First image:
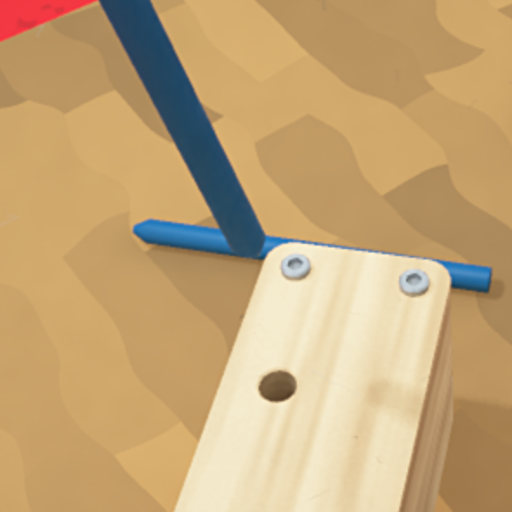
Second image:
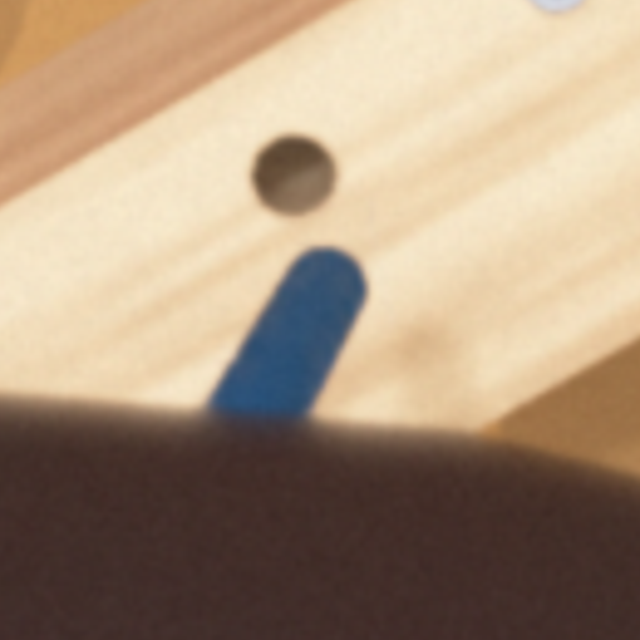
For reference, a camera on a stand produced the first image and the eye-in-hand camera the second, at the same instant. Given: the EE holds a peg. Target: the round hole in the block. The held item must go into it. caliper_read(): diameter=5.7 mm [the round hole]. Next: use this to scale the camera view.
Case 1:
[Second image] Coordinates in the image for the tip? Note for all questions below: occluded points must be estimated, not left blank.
(333, 274)
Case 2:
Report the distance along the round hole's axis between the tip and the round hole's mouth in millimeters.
27.2 mm
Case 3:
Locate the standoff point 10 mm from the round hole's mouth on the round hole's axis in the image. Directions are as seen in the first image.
(270, 344)
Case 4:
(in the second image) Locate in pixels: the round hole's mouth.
(294, 177)
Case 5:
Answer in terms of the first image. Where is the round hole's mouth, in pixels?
(277, 384)
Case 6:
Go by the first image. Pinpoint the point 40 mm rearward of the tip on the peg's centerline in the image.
(152, 53)
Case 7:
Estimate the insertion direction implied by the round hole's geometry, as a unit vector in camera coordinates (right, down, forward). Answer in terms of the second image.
[0.00, -0.21, 0.98]
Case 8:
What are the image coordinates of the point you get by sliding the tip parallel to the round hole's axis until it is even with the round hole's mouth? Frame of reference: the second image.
(314, 149)
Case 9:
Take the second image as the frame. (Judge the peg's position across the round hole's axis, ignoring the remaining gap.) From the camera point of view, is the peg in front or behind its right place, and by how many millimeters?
In front, 1.8 mm
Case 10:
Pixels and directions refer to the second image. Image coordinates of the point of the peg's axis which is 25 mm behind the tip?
(266, 394)
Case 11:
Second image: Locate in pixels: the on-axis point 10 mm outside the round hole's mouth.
(299, 221)
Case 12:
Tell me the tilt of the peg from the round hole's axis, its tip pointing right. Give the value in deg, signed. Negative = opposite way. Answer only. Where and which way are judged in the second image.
9.9
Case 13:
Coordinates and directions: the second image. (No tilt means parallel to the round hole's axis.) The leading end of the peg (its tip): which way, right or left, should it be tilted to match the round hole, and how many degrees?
Left, 9.9°
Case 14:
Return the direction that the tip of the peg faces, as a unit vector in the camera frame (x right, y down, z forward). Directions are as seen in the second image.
[0.18, -0.15, 0.97]
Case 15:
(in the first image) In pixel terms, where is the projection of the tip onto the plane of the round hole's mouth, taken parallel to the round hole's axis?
(275, 372)
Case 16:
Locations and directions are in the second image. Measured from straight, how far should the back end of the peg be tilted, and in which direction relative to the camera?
4.8°, away from the camera
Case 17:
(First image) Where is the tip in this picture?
(254, 253)
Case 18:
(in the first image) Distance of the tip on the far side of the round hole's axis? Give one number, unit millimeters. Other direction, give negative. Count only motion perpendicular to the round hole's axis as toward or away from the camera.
2.4
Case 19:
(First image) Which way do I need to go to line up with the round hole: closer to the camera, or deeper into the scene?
Closer to the camera.
